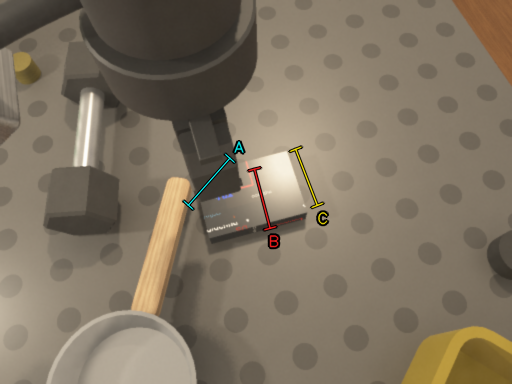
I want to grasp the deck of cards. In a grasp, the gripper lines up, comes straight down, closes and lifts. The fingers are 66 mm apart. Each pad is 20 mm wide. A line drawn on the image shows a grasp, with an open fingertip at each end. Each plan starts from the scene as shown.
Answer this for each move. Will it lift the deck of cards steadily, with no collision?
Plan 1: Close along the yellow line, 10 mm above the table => No
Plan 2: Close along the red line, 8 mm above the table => No
